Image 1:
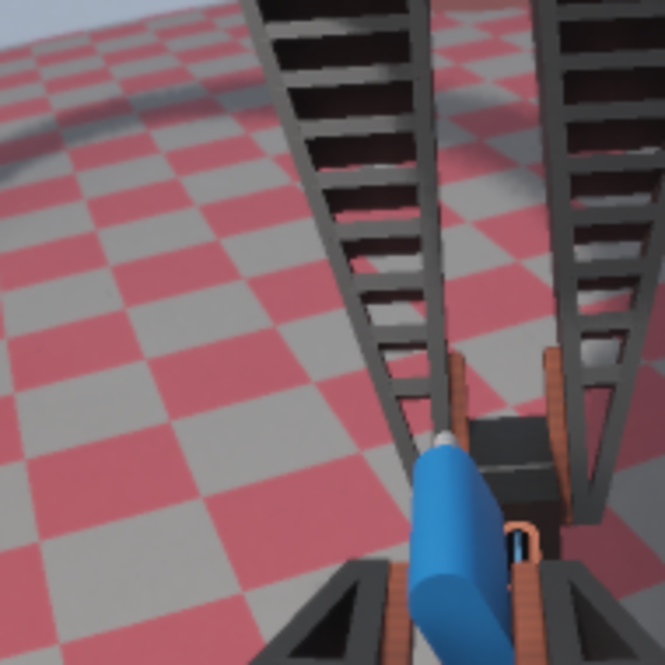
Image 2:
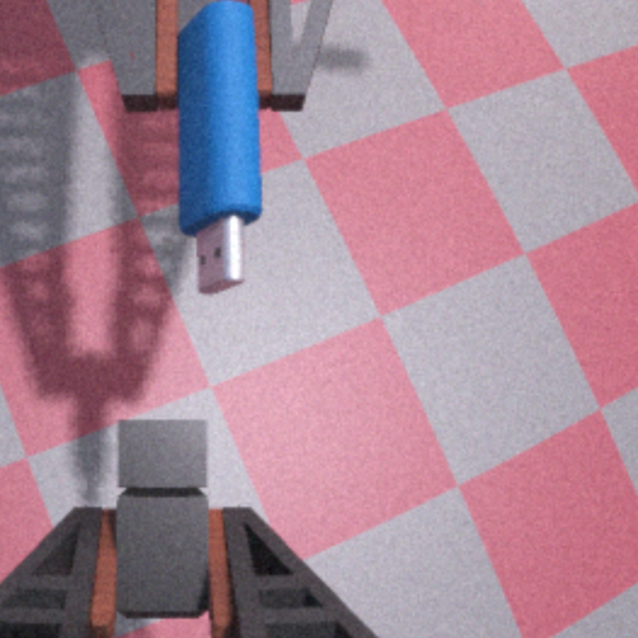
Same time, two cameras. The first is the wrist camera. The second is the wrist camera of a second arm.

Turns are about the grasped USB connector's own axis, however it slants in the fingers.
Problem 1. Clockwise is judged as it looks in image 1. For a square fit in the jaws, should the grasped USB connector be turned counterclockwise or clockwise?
Clockwise

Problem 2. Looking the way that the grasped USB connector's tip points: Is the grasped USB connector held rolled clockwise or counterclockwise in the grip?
Counterclockwise

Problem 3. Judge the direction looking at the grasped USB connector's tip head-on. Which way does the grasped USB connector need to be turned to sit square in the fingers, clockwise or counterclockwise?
Counterclockwise

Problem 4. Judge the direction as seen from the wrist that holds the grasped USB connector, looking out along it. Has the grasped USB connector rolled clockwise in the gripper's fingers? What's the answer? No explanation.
No
